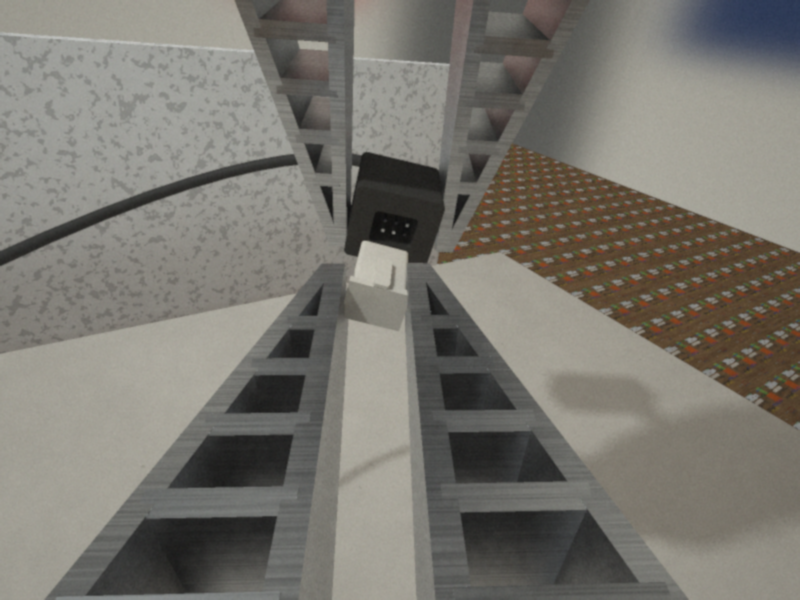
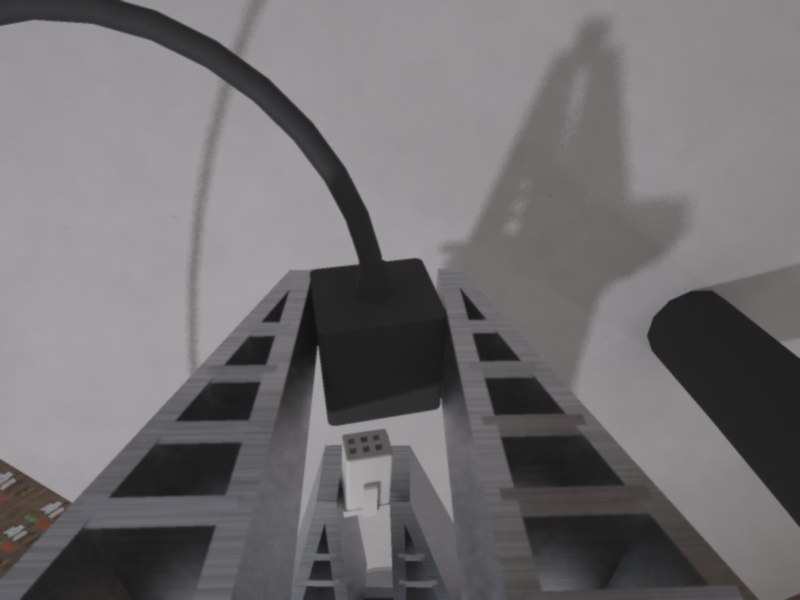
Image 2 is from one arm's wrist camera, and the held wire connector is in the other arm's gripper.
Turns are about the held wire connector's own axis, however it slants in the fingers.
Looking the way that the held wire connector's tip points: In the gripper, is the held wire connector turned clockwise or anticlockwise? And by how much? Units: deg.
15° clockwise
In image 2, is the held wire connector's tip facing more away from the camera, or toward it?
toward
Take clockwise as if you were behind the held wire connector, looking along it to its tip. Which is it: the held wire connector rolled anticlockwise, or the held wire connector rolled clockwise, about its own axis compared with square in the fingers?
clockwise
